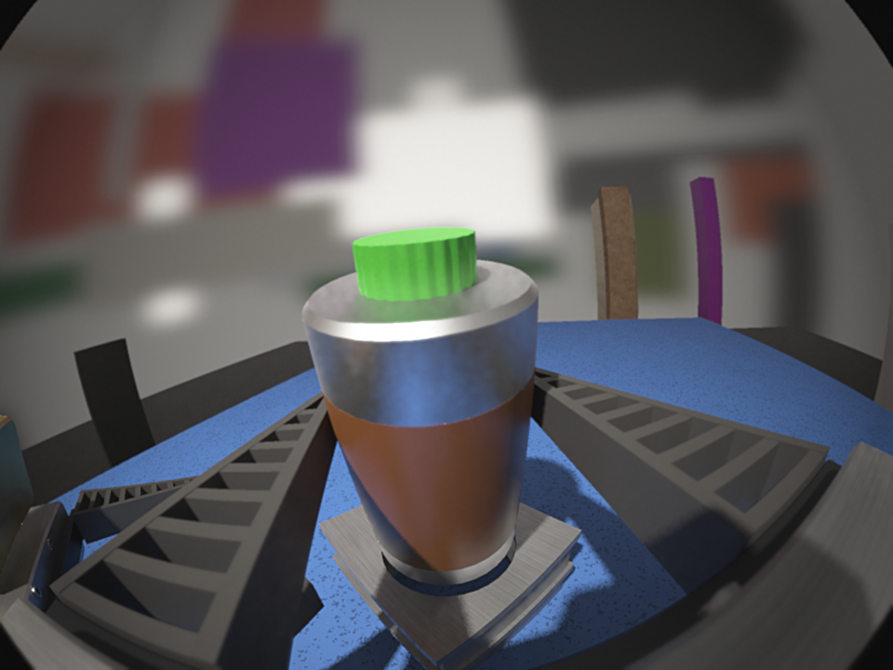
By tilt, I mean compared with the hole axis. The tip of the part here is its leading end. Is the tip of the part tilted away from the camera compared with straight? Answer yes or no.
yes
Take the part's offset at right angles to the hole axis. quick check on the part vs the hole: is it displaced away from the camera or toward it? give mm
away from the camera, 1.5 mm
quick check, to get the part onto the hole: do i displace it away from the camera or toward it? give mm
toward the camera, 1.5 mm
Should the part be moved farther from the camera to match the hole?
No
